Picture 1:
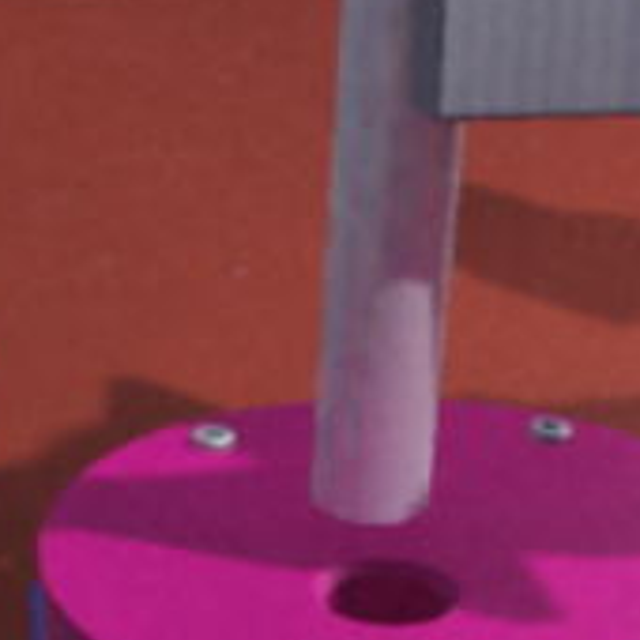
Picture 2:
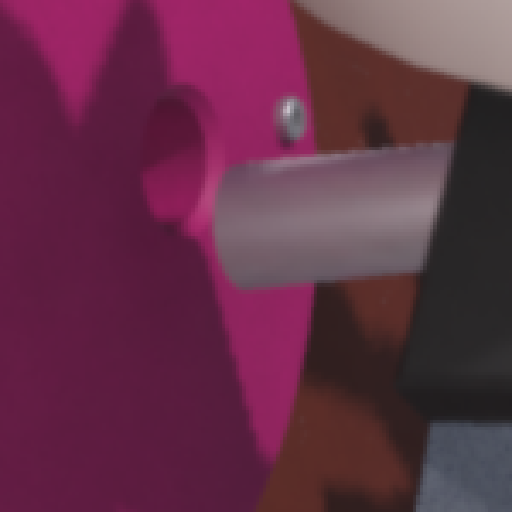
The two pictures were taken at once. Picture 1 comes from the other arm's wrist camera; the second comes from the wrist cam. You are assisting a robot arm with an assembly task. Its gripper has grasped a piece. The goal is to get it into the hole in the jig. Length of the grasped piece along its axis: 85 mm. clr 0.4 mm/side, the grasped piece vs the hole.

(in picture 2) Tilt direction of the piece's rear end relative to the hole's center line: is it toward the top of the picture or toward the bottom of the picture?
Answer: up

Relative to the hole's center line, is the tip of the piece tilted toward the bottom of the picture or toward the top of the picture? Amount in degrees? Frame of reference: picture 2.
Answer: down, 4°

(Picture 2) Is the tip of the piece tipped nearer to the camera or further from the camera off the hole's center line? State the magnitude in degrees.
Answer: nearer, 3°

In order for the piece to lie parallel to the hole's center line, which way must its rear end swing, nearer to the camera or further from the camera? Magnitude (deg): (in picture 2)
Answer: nearer, 3°

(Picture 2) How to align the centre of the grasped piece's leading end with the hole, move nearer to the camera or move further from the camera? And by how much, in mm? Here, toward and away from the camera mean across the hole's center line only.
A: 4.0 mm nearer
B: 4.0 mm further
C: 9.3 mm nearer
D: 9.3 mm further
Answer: B
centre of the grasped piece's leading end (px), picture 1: x=369, y=494
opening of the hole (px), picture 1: x=386, y=591
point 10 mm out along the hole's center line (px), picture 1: x=391, y=509
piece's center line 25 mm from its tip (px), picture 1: x=386, y=290
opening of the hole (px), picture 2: x=185, y=161
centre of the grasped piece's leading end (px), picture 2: x=243, y=226
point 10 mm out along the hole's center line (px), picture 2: x=278, y=158
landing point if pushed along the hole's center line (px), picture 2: x=165, y=228
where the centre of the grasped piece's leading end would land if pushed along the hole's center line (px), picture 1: x=366, y=559

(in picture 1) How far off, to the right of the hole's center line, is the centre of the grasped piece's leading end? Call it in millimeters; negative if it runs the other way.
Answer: -2.5

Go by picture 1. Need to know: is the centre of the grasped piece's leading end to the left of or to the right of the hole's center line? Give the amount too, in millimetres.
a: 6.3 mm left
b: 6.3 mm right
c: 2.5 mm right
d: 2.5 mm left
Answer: d
